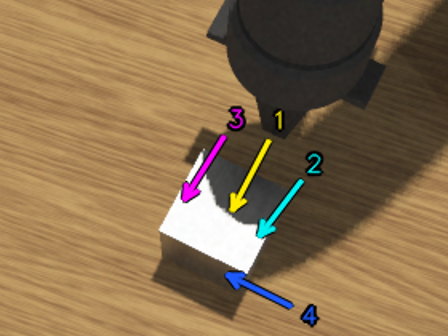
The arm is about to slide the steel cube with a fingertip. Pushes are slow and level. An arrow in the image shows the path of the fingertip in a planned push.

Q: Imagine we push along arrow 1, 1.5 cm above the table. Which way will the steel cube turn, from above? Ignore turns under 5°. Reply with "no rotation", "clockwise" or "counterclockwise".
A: no rotation
